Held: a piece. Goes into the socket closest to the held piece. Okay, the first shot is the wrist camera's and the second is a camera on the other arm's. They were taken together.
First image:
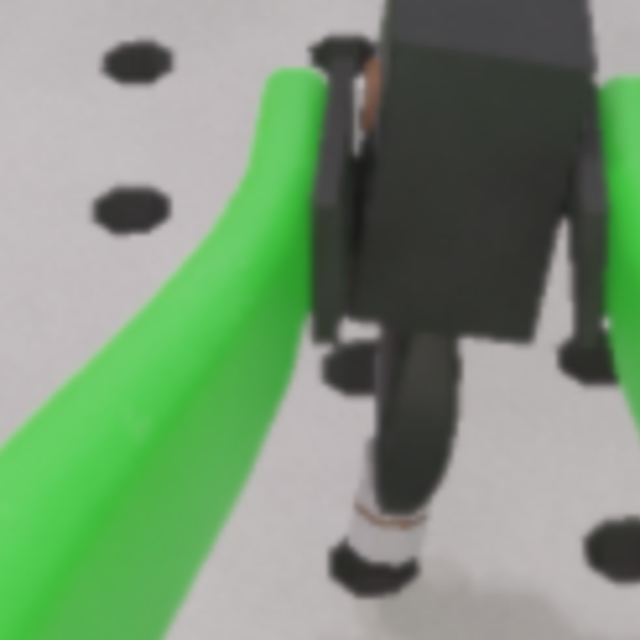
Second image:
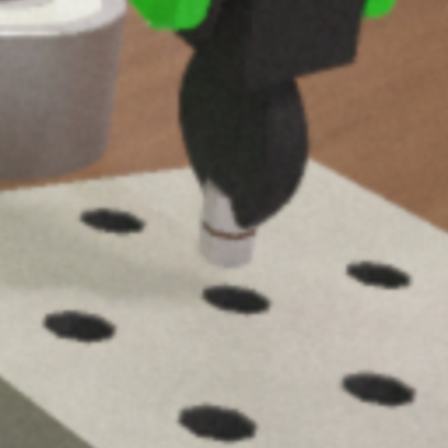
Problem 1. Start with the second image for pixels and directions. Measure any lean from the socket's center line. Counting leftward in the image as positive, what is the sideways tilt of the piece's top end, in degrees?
2°
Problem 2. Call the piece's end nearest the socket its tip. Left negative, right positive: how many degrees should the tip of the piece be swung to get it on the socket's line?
-2°
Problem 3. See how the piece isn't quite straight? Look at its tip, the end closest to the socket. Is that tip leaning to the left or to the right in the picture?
Right
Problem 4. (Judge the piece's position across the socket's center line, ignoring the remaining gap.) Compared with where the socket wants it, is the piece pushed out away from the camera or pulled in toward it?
Pushed out
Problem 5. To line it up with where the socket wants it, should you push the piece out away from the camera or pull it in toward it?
Pull in
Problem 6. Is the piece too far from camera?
Yes
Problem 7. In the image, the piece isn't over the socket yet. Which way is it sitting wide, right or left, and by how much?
Left, 1.9 mm
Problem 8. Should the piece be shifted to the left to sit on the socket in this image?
No
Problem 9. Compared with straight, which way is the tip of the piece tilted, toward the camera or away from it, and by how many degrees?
Away from the camera, 13°
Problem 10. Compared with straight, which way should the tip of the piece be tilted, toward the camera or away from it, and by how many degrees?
Toward the camera, 13°
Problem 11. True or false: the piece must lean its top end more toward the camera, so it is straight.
False
